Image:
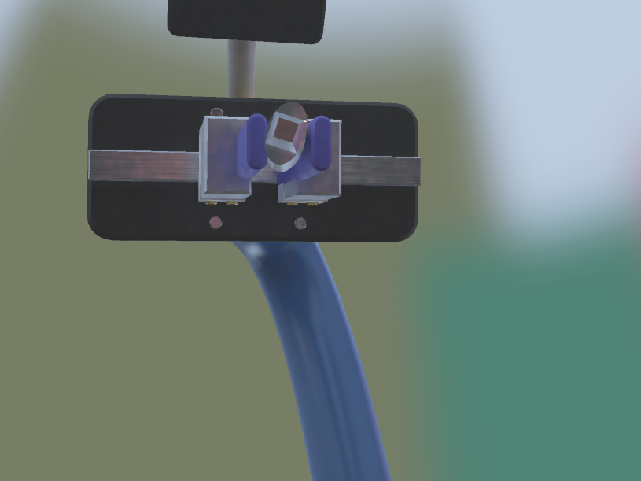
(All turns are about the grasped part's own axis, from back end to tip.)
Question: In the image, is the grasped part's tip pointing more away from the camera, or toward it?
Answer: toward

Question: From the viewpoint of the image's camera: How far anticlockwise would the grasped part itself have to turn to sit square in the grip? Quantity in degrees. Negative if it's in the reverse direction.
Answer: 17.8

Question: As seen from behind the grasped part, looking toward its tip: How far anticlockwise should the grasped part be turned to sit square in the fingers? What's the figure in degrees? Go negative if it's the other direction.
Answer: -17.8
